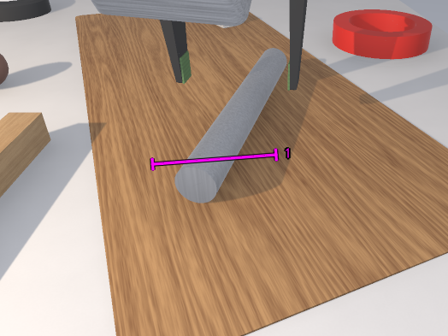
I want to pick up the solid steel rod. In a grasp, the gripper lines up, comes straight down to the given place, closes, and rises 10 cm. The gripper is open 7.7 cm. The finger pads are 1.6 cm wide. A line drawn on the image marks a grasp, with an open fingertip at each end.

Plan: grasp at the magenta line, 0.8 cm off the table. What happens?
It swings in the fingers, since they grip too far from its center of mass.
